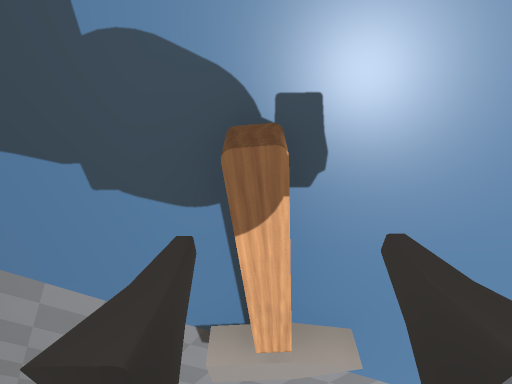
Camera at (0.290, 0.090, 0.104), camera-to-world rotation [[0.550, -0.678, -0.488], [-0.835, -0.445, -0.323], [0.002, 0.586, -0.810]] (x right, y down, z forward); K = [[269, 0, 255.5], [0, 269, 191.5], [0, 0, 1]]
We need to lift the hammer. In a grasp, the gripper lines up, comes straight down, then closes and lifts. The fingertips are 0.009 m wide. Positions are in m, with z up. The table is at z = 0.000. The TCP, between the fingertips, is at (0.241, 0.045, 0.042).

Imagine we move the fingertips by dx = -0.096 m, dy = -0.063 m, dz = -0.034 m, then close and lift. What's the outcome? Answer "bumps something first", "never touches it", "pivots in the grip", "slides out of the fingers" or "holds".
holds

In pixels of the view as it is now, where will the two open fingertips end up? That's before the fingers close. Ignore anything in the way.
(226, 324) and (317, 323)

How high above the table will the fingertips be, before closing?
0.008 m

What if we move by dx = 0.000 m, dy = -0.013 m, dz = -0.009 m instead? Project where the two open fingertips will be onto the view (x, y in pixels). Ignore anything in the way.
(230, 239) and (398, 237)

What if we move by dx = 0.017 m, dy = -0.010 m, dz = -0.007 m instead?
(246, 210) and (433, 208)

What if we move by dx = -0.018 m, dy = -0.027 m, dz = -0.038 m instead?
(241, 228) and (363, 227)

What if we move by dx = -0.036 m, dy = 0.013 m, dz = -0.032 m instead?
(149, 227) and (279, 226)

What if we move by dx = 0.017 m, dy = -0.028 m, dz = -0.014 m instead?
(289, 218) and (455, 216)

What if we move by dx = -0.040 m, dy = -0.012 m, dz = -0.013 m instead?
(185, 284) and (321, 282)

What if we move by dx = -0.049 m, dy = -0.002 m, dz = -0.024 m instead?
(163, 266) and (289, 265)
